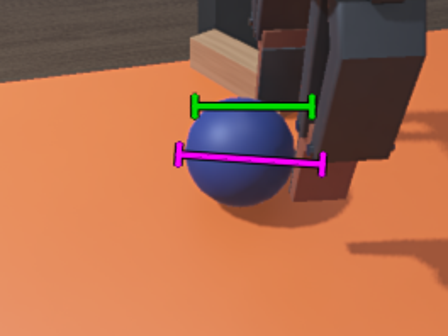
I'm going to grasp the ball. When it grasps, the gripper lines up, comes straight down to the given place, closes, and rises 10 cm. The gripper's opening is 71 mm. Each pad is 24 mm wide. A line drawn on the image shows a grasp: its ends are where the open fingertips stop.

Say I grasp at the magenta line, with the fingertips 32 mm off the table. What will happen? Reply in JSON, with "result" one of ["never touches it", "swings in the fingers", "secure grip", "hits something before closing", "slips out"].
{"result": "secure grip"}
